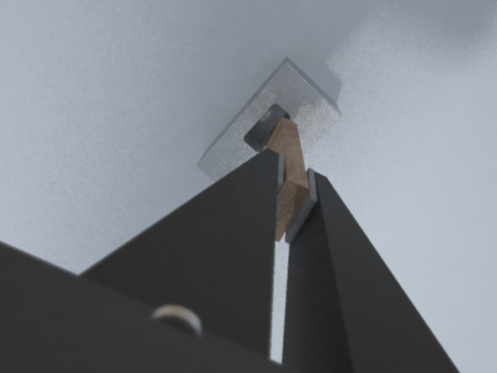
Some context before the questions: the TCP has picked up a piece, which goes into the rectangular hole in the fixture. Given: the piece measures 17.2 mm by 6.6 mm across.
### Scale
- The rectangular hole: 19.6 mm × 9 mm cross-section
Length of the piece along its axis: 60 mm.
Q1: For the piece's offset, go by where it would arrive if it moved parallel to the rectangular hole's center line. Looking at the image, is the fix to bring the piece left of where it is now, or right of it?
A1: The fix is to bring it left.
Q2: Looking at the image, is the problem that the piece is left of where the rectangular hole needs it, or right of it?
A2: It's right of it.
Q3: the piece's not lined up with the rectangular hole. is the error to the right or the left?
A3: to the right
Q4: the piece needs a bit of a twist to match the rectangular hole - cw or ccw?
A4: cw
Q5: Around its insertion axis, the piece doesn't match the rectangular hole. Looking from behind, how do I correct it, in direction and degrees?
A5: Clockwise by 16°
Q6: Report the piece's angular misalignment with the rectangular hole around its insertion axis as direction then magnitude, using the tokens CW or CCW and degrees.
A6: CCW 16
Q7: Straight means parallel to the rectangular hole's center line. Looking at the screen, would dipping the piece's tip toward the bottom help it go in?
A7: Yes
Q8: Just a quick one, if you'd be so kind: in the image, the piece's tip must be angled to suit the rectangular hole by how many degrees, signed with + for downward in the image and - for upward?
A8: +2°
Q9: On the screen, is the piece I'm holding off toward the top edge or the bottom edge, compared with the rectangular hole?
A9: bottom
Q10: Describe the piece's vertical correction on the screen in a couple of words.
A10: Move it up
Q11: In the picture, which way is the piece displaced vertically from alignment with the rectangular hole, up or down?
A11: Down
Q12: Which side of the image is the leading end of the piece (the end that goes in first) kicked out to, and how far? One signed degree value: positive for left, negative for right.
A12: 2°
